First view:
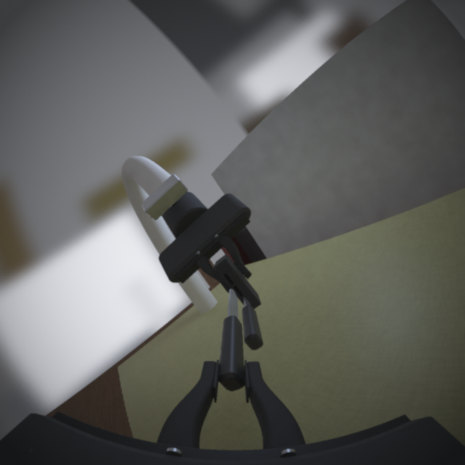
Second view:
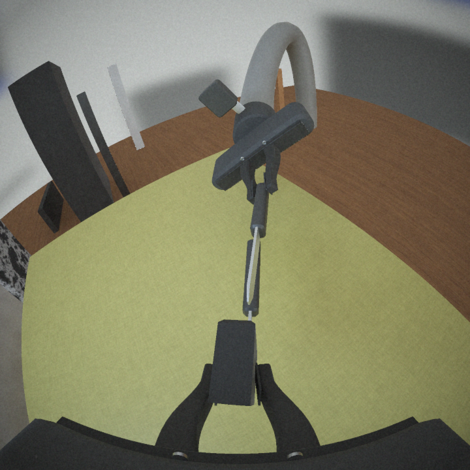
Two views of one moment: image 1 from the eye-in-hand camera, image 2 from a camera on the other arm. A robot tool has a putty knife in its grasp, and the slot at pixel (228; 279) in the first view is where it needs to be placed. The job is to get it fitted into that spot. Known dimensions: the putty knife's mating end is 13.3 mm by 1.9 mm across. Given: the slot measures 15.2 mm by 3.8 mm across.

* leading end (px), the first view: [233, 291]
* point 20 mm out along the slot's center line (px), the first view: [228, 284]
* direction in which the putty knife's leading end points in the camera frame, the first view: [0.00, -0.16, 0.99]
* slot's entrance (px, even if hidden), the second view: [245, 332]
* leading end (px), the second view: [248, 303]
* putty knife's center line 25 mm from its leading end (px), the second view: [252, 271]
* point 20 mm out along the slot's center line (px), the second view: [247, 299]
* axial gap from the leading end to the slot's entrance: 22 mm
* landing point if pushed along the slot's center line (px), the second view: [246, 336]
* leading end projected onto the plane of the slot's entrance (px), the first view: [233, 285]
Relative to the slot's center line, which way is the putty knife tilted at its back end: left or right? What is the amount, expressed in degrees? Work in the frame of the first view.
0°
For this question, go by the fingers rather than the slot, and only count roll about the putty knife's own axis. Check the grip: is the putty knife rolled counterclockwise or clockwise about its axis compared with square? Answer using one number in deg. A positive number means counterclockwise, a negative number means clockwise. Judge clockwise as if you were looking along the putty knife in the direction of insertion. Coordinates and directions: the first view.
30
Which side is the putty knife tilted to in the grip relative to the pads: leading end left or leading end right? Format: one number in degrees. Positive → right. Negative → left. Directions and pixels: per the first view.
1
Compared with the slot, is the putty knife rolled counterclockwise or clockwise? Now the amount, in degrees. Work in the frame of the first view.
8° clockwise
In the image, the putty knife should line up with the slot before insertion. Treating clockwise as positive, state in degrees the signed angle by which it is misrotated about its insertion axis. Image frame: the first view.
+8°
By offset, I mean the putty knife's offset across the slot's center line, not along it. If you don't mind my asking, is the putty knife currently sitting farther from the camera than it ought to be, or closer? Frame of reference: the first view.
farther
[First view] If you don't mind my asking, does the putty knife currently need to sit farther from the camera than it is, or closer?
closer
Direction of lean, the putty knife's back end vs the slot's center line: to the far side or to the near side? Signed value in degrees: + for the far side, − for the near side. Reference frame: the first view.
6
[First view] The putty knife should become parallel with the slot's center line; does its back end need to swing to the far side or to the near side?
near side
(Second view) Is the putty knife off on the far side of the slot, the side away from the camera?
Yes
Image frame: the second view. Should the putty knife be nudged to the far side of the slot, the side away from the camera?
No
